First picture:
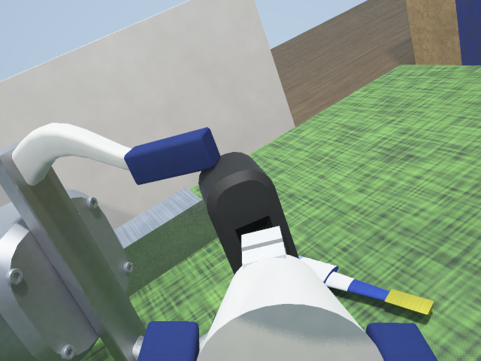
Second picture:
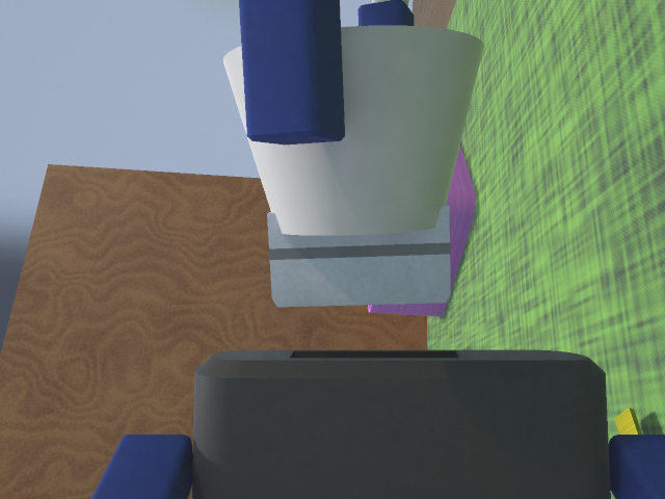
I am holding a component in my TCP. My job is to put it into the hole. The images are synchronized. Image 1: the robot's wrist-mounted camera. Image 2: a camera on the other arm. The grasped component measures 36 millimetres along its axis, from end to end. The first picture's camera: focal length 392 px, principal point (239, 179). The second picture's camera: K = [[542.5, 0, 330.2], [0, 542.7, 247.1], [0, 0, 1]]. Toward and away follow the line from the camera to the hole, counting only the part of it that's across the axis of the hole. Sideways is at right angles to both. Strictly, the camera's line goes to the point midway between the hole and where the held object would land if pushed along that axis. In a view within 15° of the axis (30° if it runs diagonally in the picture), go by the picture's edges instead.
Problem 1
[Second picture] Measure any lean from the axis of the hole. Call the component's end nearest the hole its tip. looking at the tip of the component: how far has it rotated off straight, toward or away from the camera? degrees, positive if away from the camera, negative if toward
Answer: +12°
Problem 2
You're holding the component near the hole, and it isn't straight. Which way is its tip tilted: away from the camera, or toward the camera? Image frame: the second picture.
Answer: away
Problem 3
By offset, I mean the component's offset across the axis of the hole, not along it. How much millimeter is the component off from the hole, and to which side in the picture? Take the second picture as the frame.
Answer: 2.5 mm to the left
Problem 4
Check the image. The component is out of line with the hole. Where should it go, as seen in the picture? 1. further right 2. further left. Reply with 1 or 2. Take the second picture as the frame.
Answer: 1
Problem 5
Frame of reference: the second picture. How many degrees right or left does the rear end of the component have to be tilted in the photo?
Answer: 2° right.
